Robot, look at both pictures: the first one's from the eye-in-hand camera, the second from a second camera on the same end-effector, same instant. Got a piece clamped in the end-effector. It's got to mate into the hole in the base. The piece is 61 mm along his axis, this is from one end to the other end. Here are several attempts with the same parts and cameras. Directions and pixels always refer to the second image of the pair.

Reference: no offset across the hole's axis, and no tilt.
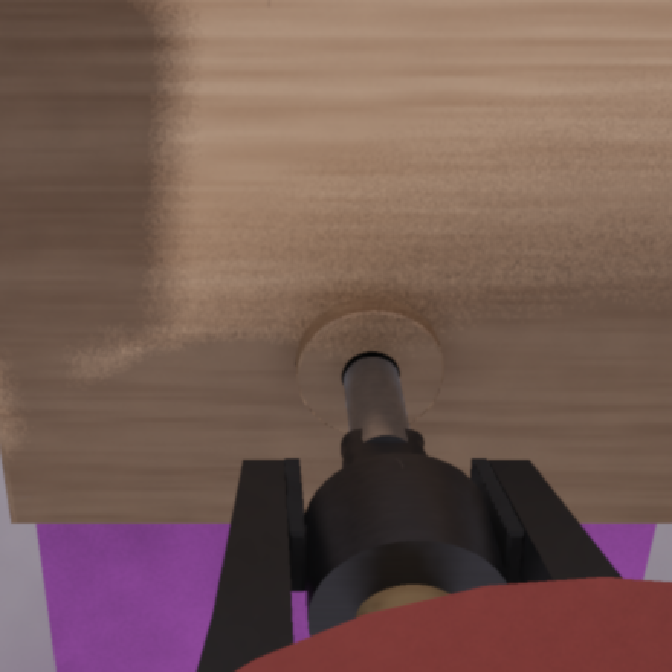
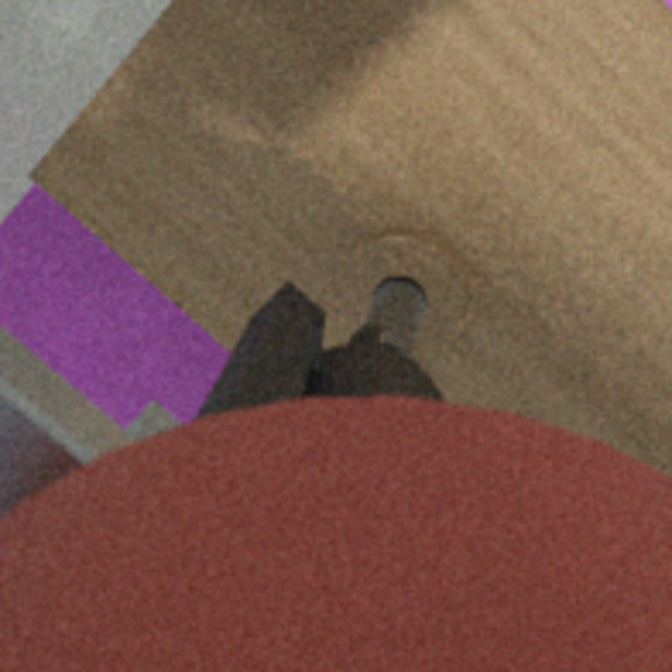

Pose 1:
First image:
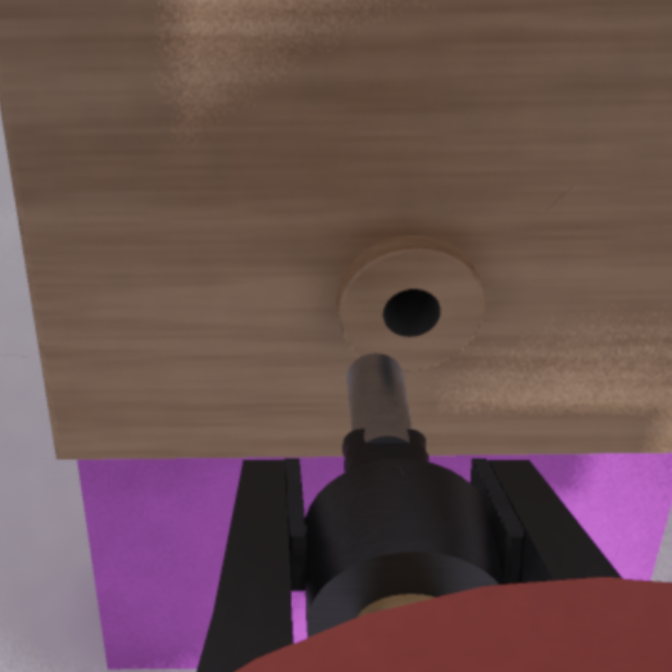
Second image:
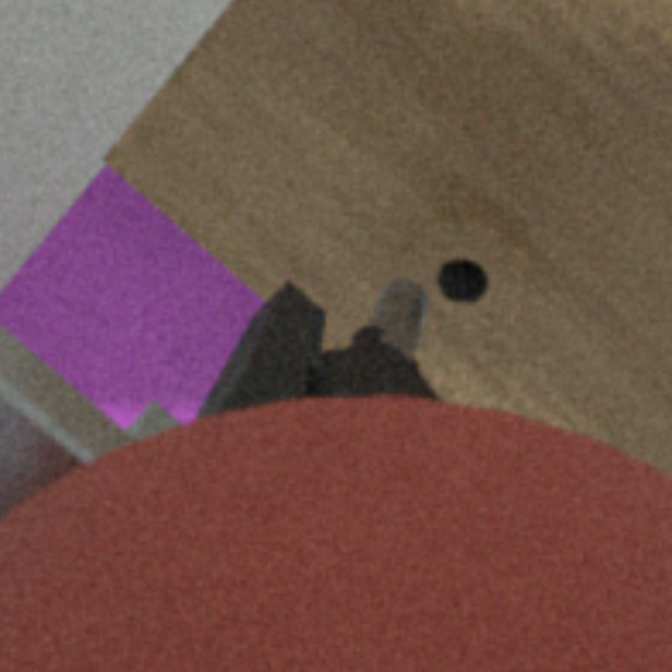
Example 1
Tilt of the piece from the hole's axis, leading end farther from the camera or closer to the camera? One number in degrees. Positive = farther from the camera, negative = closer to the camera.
1.9
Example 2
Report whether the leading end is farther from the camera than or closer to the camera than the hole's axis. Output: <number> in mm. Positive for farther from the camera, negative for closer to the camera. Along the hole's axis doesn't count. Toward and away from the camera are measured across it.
2.2
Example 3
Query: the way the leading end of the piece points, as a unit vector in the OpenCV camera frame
[0.20, -0.41, 0.89]

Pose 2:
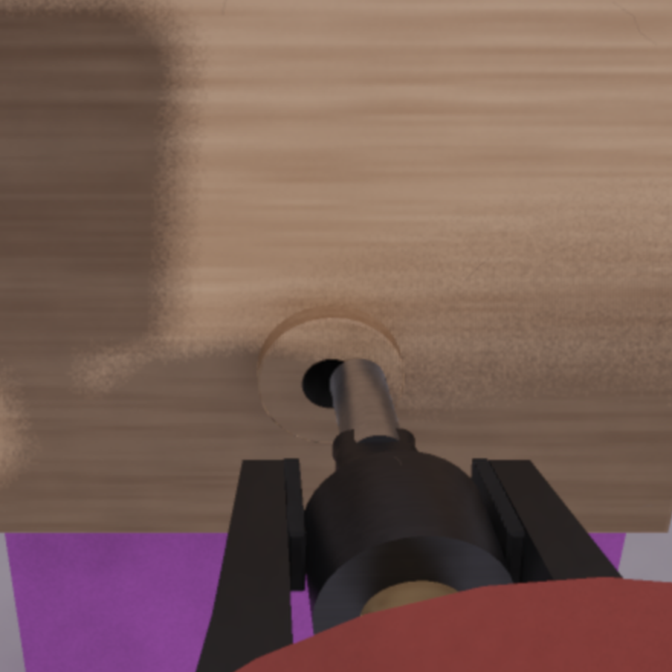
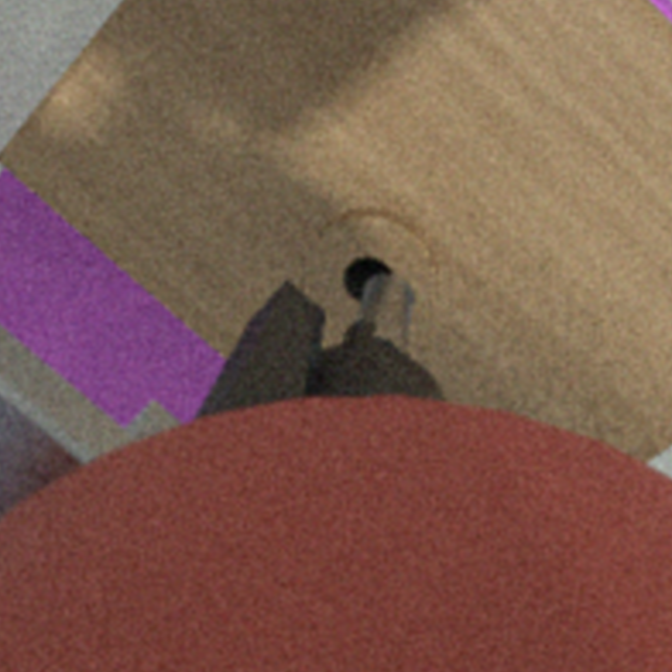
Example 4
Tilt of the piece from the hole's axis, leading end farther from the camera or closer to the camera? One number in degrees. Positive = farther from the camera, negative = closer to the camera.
-1.5
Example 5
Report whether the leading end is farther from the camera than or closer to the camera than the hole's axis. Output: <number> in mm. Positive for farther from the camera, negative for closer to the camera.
1.0
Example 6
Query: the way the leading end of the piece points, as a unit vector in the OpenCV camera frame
[0.12, -0.42, 0.90]
